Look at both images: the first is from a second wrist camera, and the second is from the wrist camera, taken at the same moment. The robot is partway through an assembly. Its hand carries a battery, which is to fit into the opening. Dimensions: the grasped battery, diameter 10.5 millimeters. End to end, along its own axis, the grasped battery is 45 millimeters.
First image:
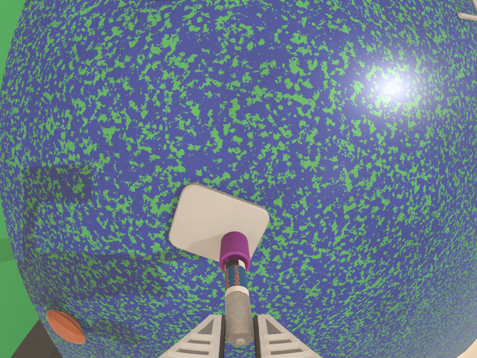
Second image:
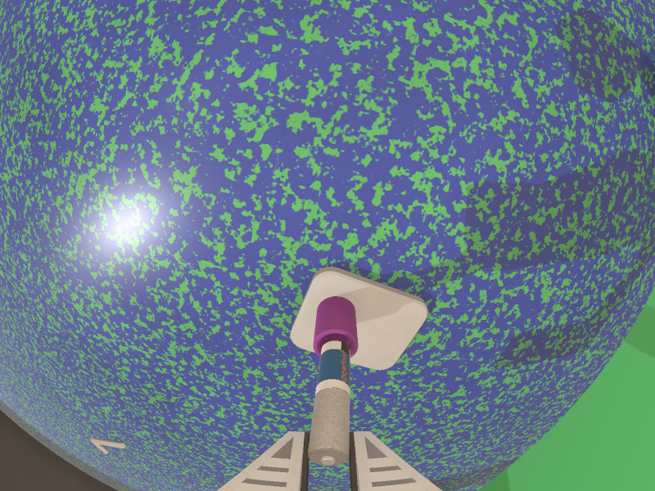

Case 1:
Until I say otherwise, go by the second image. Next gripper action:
Swing the battery's back end 2 deg further from the camera, pivoting on its tip. Then guide it straight in.
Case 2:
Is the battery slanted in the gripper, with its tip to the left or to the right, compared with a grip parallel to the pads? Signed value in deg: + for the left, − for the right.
-3
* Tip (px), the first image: [234, 266]
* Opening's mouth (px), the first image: [234, 264]
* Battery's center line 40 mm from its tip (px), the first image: [239, 331]
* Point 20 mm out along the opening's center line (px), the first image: [235, 291]
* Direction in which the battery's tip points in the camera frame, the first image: [-0.06, -0.30, 0.95]
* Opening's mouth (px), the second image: [335, 347]
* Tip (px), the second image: [335, 351]
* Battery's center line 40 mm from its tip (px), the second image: [329, 445]
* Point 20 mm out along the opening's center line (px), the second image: [334, 388]
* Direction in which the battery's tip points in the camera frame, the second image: [0.06, -0.35, 0.93]
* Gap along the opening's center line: 2 mm
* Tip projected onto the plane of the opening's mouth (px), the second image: [335, 347]
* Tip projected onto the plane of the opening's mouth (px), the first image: [234, 264]
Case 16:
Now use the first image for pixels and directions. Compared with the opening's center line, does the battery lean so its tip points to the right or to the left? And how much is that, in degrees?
Left, 2 deg
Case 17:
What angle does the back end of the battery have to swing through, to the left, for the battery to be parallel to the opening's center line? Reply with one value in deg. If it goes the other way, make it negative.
+2
